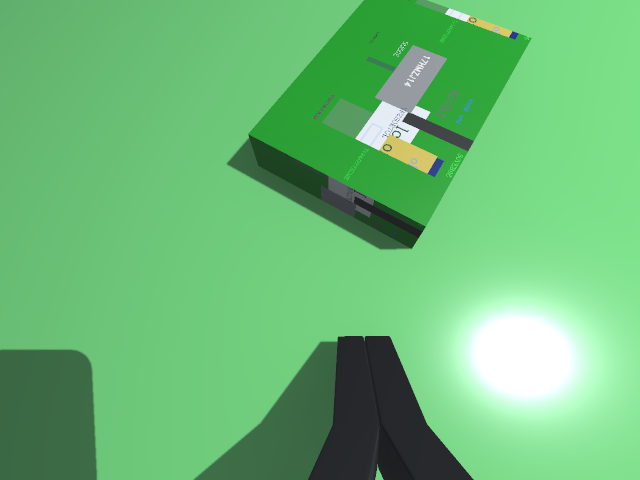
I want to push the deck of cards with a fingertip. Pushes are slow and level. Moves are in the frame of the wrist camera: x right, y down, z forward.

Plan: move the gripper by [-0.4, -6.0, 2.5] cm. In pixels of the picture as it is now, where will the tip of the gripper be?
[344, 161]

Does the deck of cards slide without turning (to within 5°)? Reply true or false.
false
